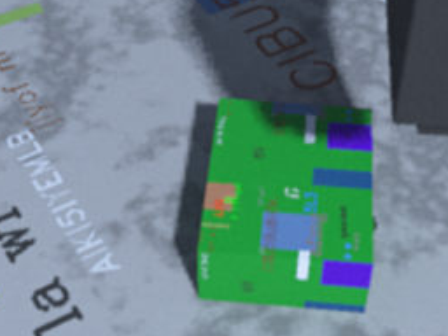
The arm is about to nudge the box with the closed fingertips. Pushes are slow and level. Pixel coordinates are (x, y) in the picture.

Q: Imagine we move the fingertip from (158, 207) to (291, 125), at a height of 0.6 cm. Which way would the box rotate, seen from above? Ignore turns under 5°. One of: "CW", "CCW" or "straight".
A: CW
